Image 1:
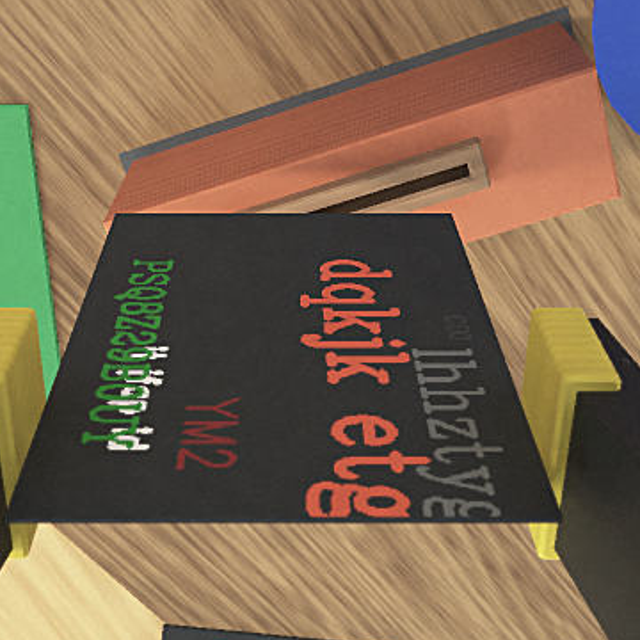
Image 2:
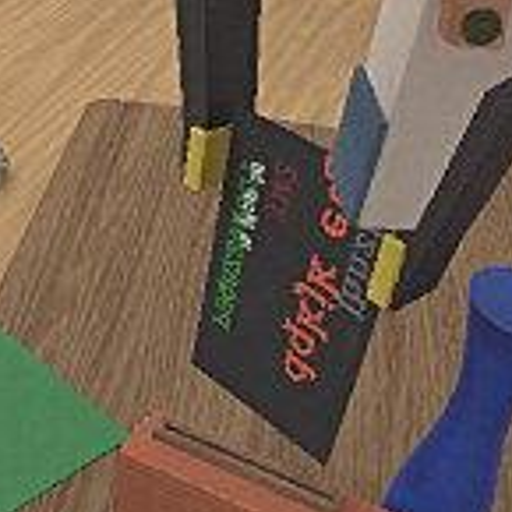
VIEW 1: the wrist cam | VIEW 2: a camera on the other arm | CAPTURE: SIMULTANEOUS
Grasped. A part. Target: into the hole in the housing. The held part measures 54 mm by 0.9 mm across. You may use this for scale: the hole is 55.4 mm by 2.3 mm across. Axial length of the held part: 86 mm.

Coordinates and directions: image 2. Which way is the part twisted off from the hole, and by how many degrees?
Clockwise, 19°
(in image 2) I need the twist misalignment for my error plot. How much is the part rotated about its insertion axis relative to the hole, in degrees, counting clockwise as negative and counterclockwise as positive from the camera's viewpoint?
-19°
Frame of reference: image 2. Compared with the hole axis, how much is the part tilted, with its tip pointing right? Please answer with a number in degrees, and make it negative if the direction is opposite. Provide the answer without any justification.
-2
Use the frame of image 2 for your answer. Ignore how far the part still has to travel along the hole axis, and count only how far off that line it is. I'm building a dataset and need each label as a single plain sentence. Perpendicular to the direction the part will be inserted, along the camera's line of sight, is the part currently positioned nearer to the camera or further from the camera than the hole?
It is positioned further from the camera.
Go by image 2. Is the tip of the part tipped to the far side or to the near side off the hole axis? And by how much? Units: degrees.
1° to the far side
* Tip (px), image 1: (283, 215)
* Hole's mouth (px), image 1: (312, 219)
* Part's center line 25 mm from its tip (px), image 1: (283, 276)
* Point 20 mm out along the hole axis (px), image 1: (310, 263)
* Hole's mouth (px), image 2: (248, 460)
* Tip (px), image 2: (256, 412)
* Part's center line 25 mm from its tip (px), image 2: (273, 346)
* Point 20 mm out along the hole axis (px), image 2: (259, 409)
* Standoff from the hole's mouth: 12.8 mm
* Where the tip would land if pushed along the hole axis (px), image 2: (248, 444)
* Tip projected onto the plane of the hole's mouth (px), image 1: (286, 189)
